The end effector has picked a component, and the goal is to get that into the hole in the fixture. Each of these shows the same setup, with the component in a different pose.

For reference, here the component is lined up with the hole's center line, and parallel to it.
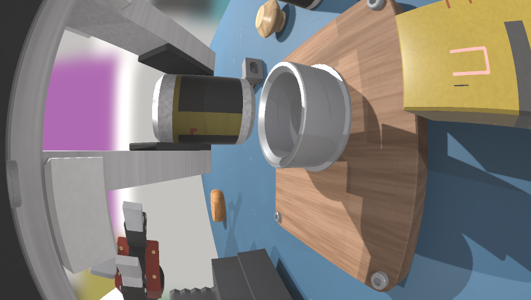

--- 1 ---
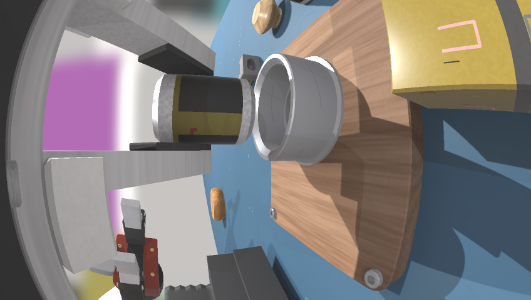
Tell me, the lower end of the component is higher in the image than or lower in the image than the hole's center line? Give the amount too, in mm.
2.6 mm lower
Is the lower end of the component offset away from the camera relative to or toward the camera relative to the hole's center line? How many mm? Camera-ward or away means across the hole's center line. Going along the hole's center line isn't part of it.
0.9 mm toward
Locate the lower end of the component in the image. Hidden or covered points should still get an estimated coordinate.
[246, 112]
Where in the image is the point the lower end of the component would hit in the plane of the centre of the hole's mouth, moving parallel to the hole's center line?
[267, 113]
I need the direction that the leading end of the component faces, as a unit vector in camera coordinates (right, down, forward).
[0.93, 0.00, 0.37]

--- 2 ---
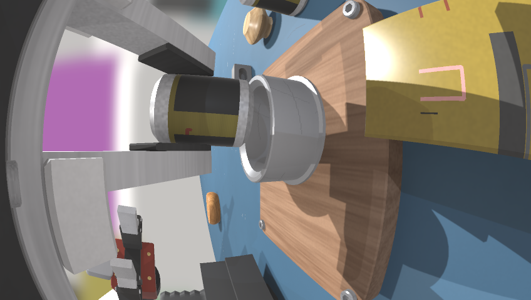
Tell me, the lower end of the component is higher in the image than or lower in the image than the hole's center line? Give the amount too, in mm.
5.1 mm higher
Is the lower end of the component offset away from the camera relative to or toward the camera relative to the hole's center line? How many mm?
5.0 mm toward
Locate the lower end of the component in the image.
[247, 114]
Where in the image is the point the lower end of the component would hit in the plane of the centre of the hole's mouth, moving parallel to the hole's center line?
[256, 114]
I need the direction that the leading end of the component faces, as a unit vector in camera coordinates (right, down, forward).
[0.96, 0.05, 0.29]
